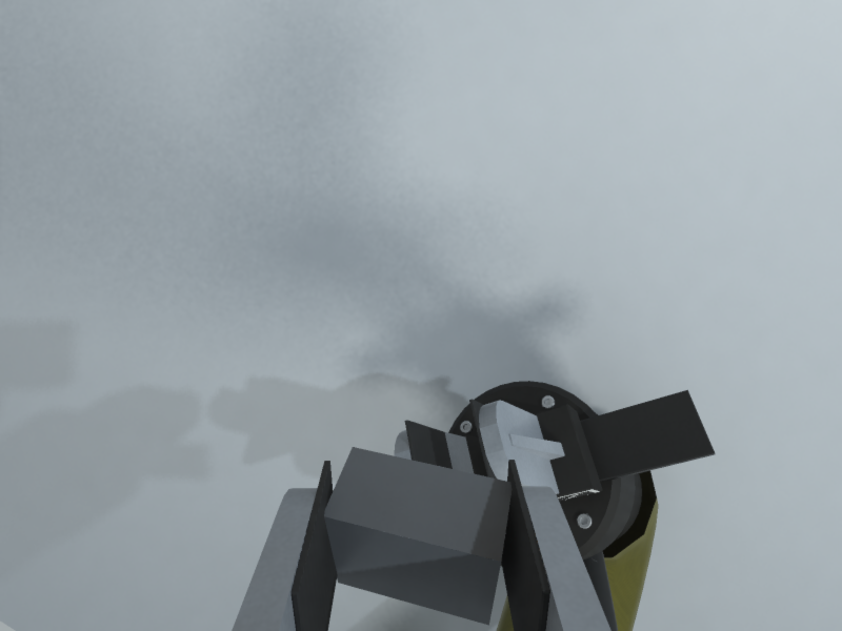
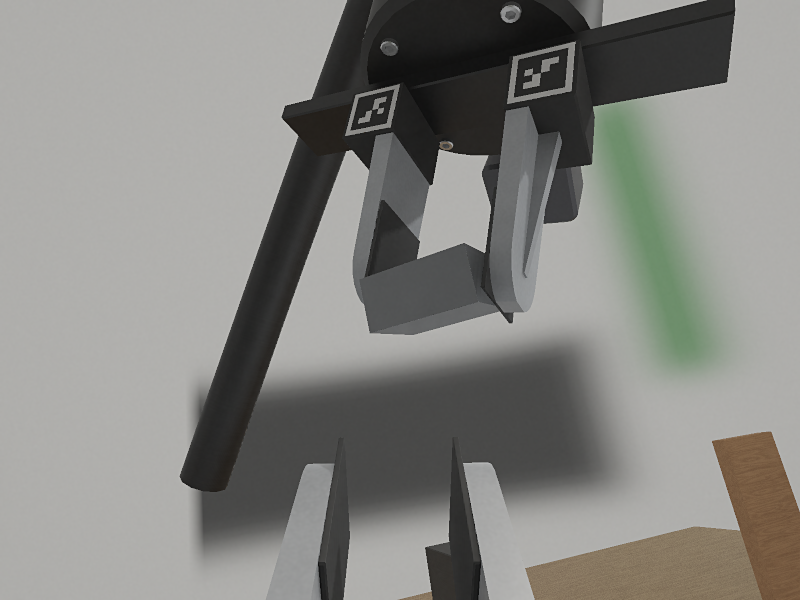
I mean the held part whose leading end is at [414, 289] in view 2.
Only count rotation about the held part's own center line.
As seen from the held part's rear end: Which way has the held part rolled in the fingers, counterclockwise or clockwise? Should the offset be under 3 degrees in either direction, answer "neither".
clockwise
